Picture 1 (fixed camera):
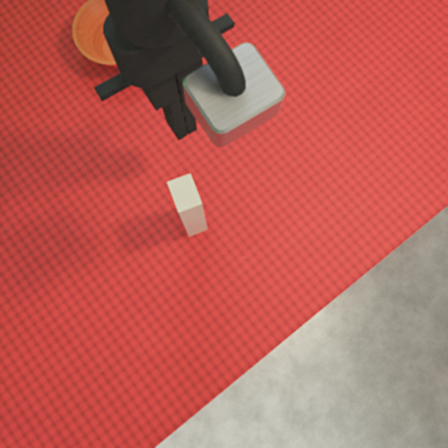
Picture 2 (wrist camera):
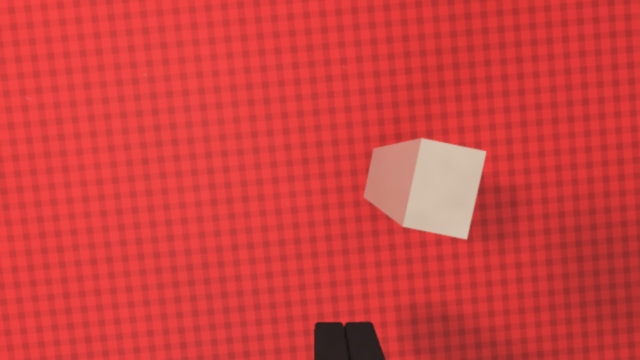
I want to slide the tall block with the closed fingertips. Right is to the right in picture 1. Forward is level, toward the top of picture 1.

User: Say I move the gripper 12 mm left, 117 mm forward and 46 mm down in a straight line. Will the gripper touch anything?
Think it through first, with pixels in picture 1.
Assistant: Path of the gripper's tip: (181, 126) to (177, 43)
Height above the table: 92 mm to 45 mm
Nothing is in the way.
Answer: No.
